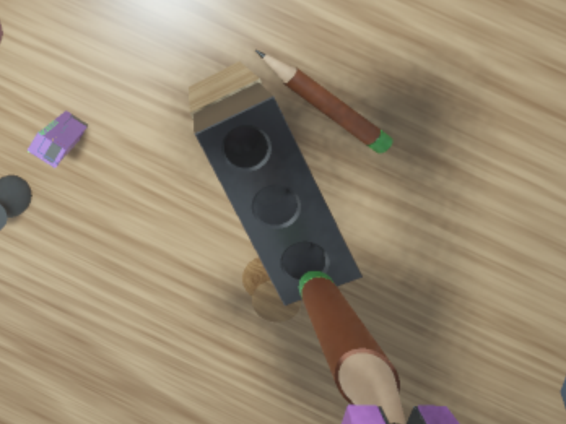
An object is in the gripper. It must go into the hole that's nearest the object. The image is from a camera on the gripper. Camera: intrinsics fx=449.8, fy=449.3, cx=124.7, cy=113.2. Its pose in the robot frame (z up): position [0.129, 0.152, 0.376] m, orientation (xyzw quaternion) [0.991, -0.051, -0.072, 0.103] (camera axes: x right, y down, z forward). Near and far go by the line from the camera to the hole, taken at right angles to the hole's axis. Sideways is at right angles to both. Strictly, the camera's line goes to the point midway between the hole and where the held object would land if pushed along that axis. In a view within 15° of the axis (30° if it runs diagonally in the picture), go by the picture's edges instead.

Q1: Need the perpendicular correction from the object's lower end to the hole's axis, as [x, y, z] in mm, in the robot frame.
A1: [-0.1, 0.1, 0.0]
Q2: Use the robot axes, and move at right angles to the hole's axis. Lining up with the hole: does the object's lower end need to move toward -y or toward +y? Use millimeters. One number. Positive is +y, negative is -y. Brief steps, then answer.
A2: Move to the right ≈ 0.0 mm, along [0.94, 0.35, 0.00]
Move away from the viewer ≈ -0.1 mm, along [0.35, -0.94, 0.00]
y: 0.0 × 0.35 + -0.1 × -0.94 = 0.1 mm
Answer: +0.1
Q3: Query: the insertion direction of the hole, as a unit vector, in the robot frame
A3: [0.00, 0.00, -1.00]
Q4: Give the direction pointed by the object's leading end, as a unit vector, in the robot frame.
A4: [0.10, -0.32, -0.94]
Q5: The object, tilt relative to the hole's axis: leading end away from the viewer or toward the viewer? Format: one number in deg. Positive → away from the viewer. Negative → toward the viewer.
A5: +20
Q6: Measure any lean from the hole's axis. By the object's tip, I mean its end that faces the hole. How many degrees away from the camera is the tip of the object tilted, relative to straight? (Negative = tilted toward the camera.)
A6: 20°
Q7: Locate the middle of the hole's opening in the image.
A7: [304, 262]
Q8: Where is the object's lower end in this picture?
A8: [316, 288]
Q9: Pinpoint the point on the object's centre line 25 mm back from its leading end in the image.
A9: [325, 303]
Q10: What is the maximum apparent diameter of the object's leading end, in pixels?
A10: 33
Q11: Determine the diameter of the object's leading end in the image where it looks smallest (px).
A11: 29
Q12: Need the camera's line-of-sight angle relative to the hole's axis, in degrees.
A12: 32
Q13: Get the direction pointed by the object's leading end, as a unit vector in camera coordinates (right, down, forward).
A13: [0.26, 0.11, 0.96]
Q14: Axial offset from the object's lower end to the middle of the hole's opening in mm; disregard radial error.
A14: 22.3 mm
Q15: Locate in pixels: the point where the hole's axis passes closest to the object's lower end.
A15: [316, 287]
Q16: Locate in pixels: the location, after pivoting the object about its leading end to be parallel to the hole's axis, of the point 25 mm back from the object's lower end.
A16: [333, 322]
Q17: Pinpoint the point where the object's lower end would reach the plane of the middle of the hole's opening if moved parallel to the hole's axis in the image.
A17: [304, 263]
